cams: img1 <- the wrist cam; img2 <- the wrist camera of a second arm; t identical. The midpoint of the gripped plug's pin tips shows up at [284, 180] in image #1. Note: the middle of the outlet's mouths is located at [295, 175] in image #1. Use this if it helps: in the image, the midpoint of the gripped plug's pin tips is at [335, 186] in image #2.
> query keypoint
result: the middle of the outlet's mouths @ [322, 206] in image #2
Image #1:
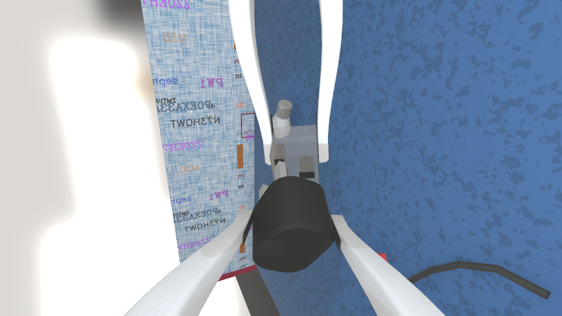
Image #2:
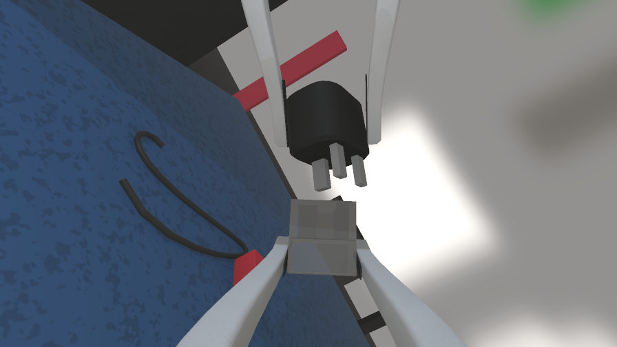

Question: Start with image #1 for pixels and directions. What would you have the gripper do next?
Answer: Tilt the gripped plug's back end 8° left, pivoting on its tip. Twist it 35° counterclockwise, as seen from its back end. Move the gripped plug 6.8 mm right and 4.7 mm away from the camera. Then push it straight in.

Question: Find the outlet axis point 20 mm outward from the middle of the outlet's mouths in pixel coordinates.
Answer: [294, 198]

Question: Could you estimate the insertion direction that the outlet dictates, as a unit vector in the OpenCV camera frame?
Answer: [0.07, -0.65, 0.76]

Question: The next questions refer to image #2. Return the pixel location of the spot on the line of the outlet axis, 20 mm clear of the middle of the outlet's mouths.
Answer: [323, 170]

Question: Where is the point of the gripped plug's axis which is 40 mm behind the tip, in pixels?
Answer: [326, 117]

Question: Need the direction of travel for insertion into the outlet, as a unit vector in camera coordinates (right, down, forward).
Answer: [-0.04, 0.96, -0.28]

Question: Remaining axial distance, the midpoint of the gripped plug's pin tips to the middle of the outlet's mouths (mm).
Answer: 9.8 mm

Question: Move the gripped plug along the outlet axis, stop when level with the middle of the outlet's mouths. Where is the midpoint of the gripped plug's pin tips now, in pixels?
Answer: [334, 205]

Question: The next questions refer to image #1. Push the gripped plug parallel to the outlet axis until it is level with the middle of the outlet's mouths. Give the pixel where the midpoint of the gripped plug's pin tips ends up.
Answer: [285, 170]

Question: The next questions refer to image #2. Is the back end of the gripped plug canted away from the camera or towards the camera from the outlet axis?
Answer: away

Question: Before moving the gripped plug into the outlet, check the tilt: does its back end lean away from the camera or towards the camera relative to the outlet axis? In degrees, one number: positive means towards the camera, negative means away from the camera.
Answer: -2
